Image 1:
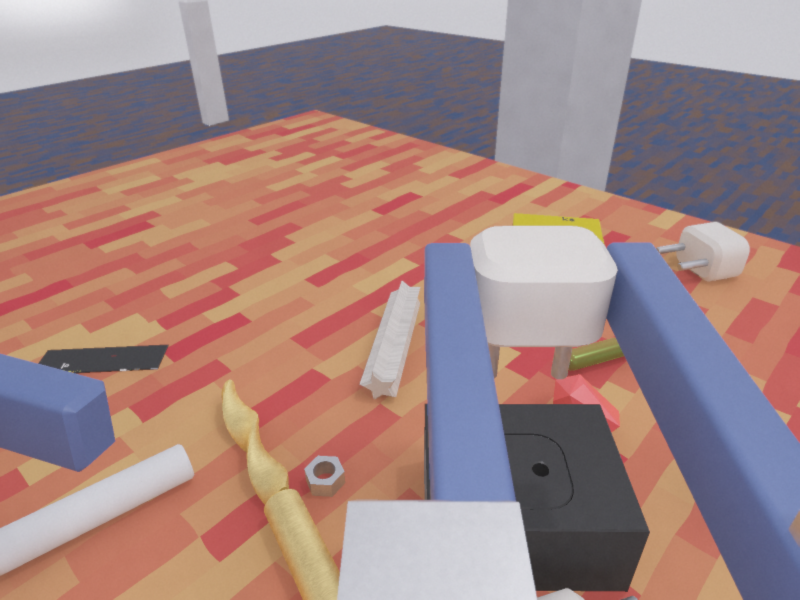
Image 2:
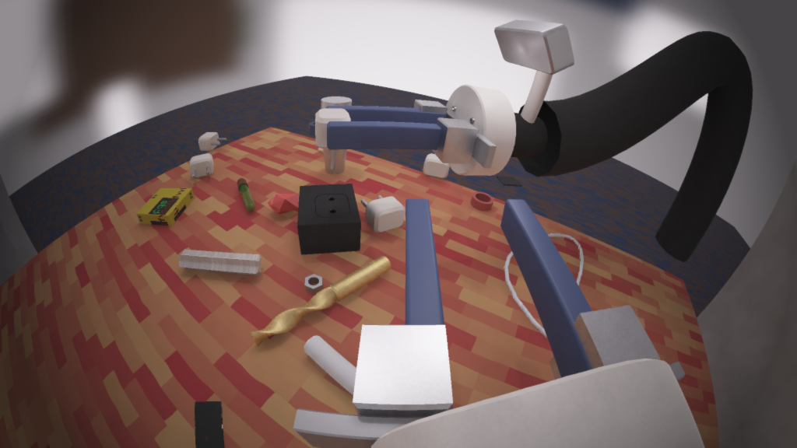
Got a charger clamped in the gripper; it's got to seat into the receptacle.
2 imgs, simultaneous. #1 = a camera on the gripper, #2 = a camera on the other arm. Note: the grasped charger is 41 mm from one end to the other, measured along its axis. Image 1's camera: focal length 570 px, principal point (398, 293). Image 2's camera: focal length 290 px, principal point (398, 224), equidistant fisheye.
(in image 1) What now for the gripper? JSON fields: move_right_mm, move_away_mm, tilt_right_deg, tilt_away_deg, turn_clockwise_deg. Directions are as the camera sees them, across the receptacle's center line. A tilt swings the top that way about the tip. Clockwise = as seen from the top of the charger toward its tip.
{"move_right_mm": -0.2, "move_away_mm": 0.1, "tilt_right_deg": 0, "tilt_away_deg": 0, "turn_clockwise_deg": 0}
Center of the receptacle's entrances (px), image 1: (510, 468)
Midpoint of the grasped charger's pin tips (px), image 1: (523, 375)
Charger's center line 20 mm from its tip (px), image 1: (532, 316)
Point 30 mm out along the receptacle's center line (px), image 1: (520, 397)
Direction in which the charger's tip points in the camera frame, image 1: [0.01, 0.84, 0.55]
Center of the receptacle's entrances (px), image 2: (332, 204)
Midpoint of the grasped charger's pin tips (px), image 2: (331, 163)
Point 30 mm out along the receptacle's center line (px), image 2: (331, 173)
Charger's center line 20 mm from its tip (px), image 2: (332, 139)
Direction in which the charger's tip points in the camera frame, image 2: [-0.11, 0.80, 0.59]
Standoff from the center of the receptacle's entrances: 38 mm
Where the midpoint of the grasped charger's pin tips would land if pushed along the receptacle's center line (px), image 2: (332, 204)
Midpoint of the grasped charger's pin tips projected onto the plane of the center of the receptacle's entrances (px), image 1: (510, 469)
